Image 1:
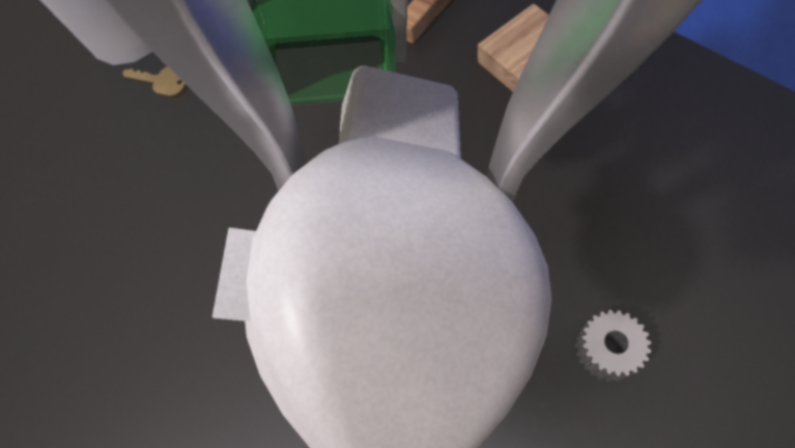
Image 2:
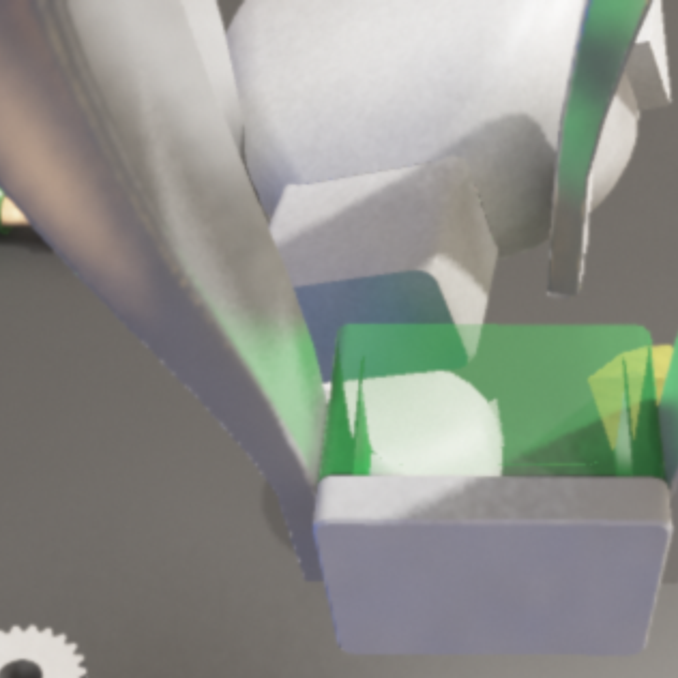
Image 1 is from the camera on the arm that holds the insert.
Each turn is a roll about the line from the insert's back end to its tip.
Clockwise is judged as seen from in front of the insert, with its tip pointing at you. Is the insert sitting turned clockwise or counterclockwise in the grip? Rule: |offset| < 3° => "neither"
counterclockwise
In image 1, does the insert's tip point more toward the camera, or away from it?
away
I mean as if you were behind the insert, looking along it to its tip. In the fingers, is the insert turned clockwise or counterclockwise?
clockwise
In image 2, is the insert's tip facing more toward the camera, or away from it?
toward
